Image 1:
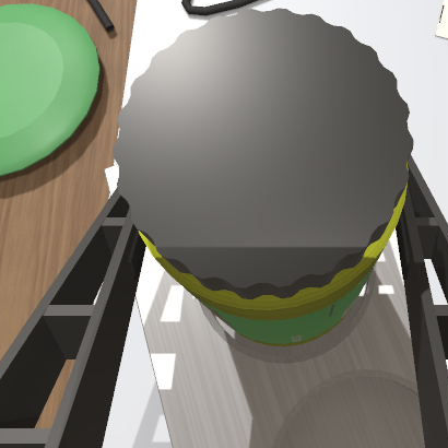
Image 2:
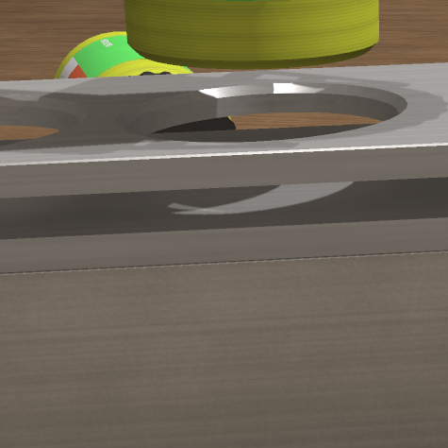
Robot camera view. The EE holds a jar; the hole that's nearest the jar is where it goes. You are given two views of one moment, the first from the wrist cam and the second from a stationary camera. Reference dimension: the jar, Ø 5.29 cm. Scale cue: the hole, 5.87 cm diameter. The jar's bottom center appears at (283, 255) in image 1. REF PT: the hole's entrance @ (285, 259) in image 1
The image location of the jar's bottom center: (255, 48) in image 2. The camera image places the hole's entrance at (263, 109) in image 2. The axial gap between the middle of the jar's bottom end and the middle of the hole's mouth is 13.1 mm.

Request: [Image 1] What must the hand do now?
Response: Tilt the jar's top 2° toward the bottom of the picture, pivoting on its bottom. Then slide it straight in.
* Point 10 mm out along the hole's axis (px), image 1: (284, 254)
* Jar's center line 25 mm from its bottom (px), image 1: (281, 236)
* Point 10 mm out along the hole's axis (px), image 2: (259, 63)
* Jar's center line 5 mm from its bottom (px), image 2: (254, 24)
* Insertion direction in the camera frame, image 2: [0.03, 0.93, 0.37]
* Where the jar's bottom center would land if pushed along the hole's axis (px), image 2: (260, 109)
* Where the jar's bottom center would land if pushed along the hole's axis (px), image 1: (285, 261)
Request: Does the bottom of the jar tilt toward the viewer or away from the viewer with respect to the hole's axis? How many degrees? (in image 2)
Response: Away, 1°
